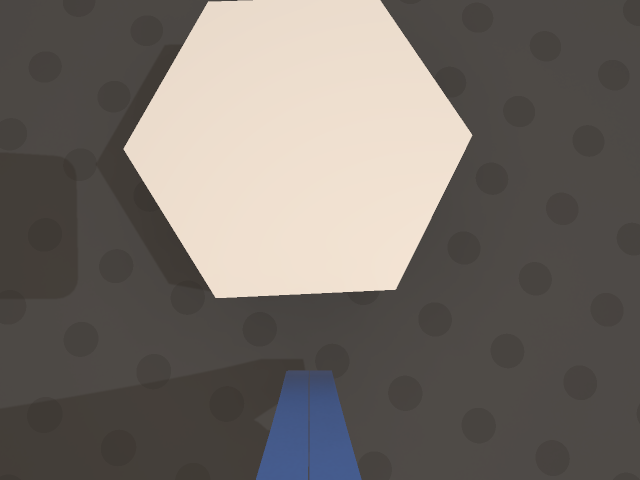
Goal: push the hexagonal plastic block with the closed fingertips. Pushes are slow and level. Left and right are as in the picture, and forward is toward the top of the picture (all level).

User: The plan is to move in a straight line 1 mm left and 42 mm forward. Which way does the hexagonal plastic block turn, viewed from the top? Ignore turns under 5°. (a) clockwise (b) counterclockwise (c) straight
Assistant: c

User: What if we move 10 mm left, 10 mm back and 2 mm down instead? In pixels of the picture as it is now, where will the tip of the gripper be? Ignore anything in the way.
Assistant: [273, 416]
